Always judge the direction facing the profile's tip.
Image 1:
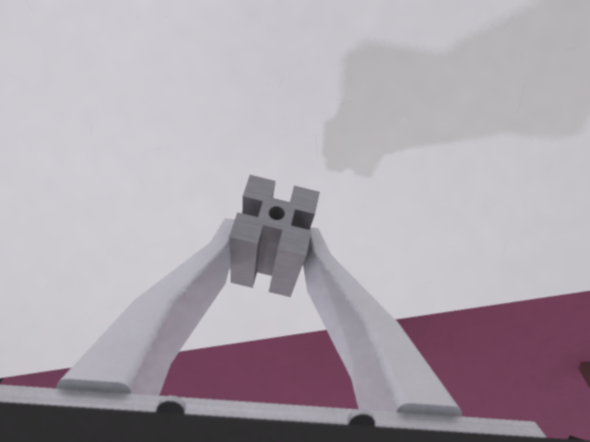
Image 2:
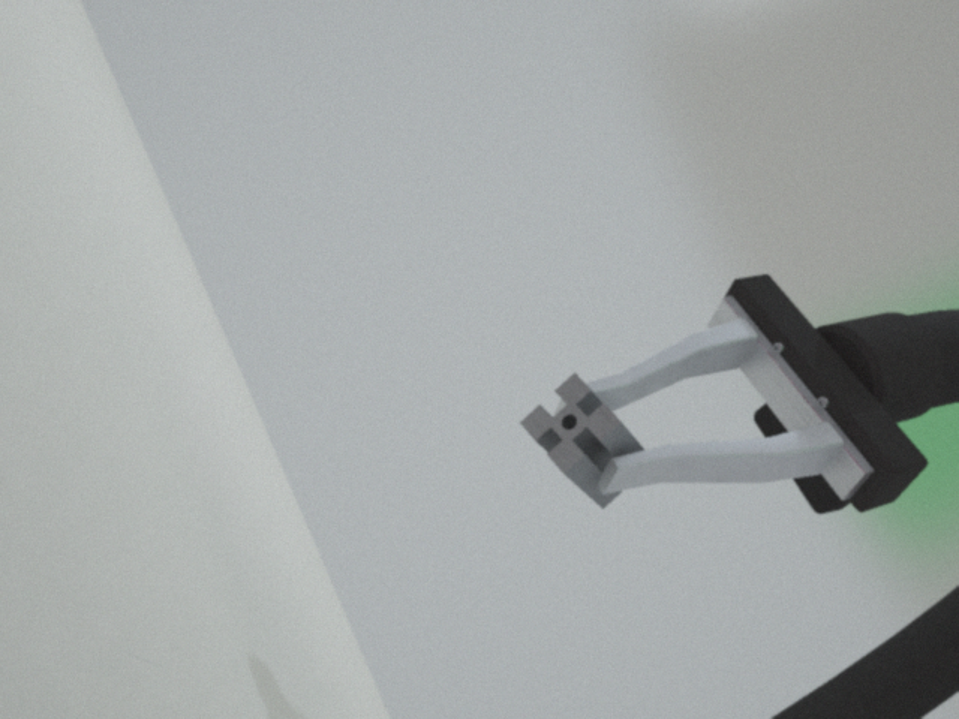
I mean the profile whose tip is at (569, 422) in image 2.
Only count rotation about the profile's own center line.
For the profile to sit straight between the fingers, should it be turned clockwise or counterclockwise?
Clockwise
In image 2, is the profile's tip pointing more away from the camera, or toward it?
Toward
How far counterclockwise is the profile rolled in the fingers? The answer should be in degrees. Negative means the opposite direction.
+8.9
